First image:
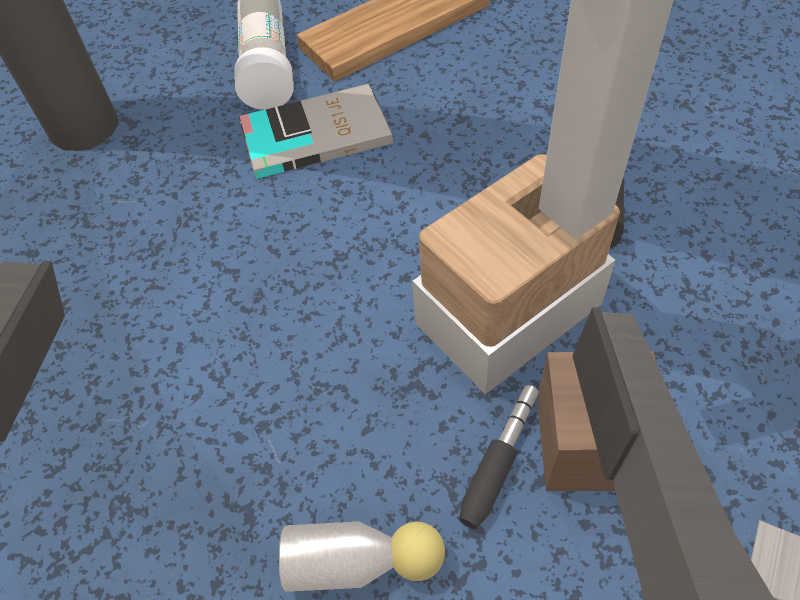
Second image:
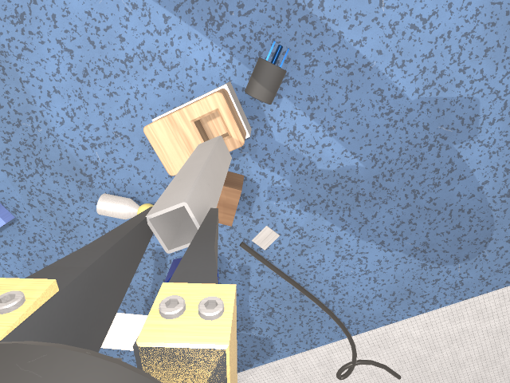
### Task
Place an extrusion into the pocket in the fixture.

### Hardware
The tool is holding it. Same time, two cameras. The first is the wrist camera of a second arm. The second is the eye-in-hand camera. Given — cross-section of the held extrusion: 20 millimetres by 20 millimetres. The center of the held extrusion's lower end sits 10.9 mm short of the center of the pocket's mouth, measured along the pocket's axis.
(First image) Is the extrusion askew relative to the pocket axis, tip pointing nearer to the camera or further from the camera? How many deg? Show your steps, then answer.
If it were straight, the extrusion would be seen about 42° from end-on
It's seen about 42° from end-on
Its rear end leans 42 - 42 = 0°
Answer: 0°

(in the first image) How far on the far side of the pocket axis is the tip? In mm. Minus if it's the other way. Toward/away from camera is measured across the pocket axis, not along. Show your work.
The first image: tip at (575, 210), pocket at (548, 203)
The second image: tip at (215, 151), pocket at (211, 129)
Let g be the gap along the axis, d the offset away from the first image's camera, and s the offset to the right in the first image
s ≈ 10.5 mm
In the first image it looks -1.0 mm out along the axis: 0.68 g + 0.74 d - 0.02 s = -1.0
In the second image it looks 11.7 mm out along the axis: 0.26 g - 0.95 d - 0.16 s = 11.7
Solving: g = 10.9 mm, d = -11.1 mm
Answer: -11.1

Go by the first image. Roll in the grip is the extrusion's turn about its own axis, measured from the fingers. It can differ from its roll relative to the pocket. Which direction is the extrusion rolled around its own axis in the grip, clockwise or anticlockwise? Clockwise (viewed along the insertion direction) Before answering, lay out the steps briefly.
Across its tip, its midline runs from (556, 194) to (595, 226)
Square in the fingers, that would run from (565, 190) to (585, 230)
So it's rolled about 24° anticlockwise
Answer: anticlockwise
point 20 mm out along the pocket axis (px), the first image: (554, 167)
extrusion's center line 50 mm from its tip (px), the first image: (598, 105)
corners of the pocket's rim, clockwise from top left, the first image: (511, 201), (548, 177), (585, 205), (548, 231)
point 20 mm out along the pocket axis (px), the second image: (206, 135)
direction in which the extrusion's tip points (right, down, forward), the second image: [0.03, -0.41, 0.91]
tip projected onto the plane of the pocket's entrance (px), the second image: (217, 148)
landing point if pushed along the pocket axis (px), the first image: (571, 229)
